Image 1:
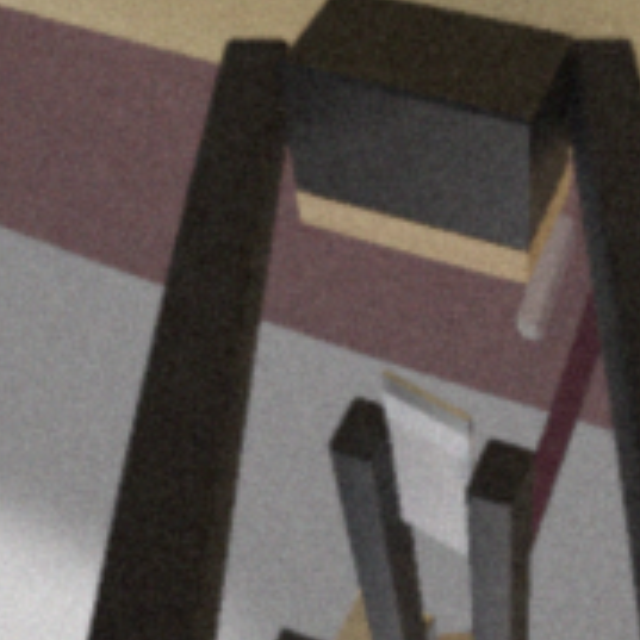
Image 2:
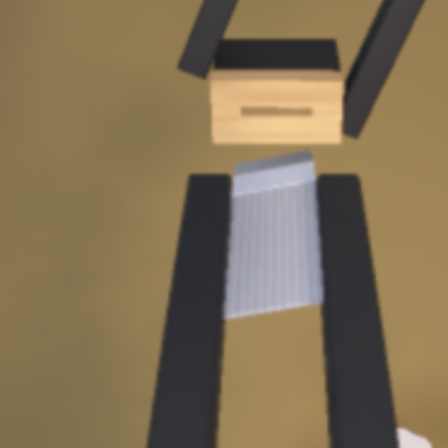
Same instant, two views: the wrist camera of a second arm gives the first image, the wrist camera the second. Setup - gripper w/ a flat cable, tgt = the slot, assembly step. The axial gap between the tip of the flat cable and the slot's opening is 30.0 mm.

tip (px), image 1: [425, 394]
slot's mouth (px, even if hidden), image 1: [436, 207]
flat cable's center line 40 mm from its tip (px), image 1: [439, 537]
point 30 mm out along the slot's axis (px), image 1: [446, 360]
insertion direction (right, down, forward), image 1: [-0.05, -0.76, -0.65]
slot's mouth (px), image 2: [276, 112]
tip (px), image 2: [274, 159]
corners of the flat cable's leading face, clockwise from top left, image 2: [235, 164], [312, 149], [313, 154], [236, 169]
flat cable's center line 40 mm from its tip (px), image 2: [273, 308]
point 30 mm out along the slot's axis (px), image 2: [276, 189]
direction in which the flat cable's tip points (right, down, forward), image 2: [-0.01, -0.56, 0.83]
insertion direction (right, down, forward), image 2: [-0.01, -0.56, 0.83]
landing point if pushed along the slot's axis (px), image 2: [274, 86]
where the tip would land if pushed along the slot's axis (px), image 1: [411, 243]

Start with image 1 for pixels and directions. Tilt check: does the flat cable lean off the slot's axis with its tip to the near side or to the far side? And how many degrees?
0°

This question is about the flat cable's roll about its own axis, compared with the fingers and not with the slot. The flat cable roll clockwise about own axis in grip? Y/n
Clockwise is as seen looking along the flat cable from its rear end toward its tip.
no

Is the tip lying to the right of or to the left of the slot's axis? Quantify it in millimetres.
left, 3.1 mm

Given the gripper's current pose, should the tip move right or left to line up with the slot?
right

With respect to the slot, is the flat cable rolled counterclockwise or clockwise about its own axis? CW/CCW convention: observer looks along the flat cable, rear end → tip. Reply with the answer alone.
counterclockwise

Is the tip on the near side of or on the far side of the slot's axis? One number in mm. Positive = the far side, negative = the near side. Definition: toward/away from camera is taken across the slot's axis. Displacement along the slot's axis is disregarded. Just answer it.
-5.3

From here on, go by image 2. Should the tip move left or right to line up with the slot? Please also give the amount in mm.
right, 0.5 mm
